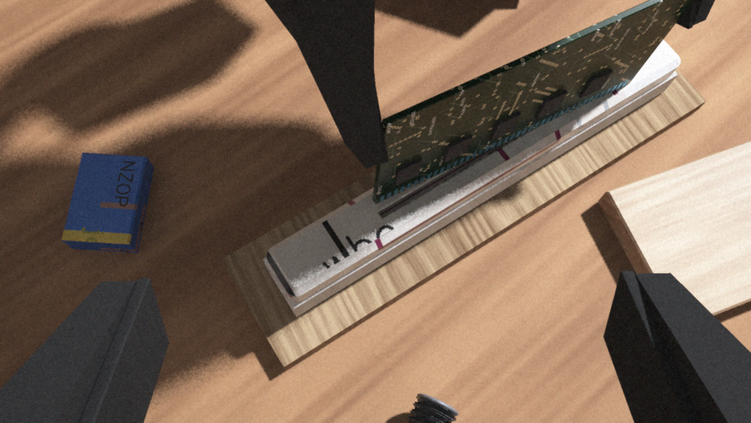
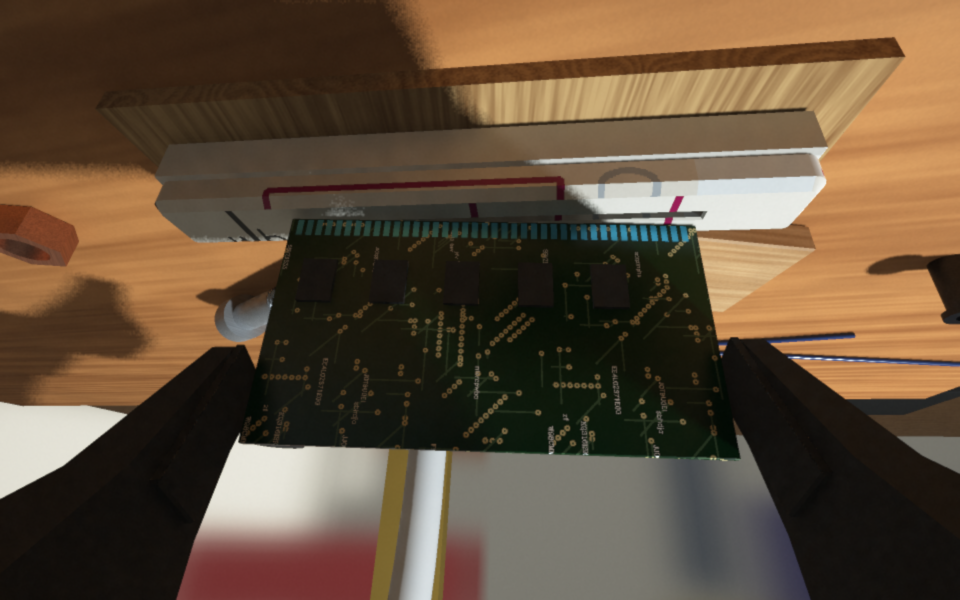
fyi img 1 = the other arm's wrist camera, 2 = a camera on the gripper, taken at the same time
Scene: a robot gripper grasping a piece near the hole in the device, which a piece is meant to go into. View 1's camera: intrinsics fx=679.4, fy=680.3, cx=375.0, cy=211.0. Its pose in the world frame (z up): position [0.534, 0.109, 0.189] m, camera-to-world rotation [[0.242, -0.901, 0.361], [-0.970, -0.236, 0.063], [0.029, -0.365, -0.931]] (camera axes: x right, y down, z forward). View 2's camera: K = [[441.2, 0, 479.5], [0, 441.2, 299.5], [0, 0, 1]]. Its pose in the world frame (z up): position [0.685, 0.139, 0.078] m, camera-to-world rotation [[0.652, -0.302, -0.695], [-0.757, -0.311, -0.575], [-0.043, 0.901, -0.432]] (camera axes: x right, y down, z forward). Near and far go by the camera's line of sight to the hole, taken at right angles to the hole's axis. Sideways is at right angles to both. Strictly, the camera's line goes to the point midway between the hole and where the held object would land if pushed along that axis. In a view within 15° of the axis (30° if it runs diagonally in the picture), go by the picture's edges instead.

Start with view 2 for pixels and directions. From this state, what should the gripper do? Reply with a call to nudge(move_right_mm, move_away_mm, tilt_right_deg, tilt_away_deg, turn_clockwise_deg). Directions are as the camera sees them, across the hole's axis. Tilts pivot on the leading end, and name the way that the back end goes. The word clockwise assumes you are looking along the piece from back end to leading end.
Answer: nudge(0.2, 0.0, -1, -2, -5)

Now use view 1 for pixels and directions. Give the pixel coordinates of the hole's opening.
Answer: [506, 139]

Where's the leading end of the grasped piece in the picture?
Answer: [506, 139]

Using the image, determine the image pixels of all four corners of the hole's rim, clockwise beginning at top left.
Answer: [382, 208], [614, 71], [619, 76], [387, 215]

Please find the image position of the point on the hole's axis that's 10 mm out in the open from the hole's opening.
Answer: [514, 122]

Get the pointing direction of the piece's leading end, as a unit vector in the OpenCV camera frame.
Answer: [-0.05, 0.34, 0.94]

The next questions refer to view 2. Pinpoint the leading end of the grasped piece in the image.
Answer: [491, 223]

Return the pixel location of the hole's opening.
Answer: [492, 221]

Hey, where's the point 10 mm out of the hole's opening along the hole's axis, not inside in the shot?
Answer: [490, 263]

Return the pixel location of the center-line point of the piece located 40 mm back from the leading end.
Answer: [485, 422]

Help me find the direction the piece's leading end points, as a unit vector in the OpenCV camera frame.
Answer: [0.03, -0.91, 0.41]

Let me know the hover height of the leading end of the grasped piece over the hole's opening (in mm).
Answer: 0.5 mm

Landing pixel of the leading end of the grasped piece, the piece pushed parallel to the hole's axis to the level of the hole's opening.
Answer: [491, 221]

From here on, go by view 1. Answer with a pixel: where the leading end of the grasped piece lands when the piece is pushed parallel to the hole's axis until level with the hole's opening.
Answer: [506, 140]
